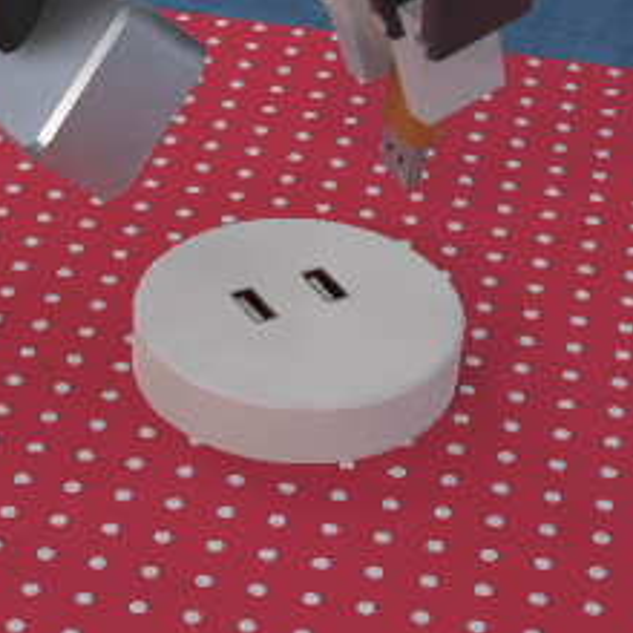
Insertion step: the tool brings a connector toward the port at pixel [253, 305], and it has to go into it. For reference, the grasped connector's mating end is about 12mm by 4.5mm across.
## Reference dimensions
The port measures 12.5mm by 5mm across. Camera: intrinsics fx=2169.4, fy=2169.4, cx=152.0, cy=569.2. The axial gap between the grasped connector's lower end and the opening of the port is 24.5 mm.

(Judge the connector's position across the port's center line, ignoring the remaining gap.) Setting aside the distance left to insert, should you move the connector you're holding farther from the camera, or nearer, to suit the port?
Nearer

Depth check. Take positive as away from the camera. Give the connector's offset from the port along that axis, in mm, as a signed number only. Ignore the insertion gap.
+22.5

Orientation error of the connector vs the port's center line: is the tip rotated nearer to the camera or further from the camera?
Further

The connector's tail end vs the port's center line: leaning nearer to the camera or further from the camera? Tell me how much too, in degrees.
Nearer, 7°

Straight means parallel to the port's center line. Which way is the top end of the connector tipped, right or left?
It's tipped right.

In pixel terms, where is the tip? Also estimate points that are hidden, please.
(399, 171)

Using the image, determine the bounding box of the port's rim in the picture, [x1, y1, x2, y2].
[231, 288, 276, 322]

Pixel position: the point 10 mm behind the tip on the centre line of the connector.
(407, 136)

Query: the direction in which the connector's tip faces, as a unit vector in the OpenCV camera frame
[-0.08, 0.66, 0.75]

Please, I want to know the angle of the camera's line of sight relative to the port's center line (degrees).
55°

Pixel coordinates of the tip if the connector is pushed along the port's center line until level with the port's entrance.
(390, 260)
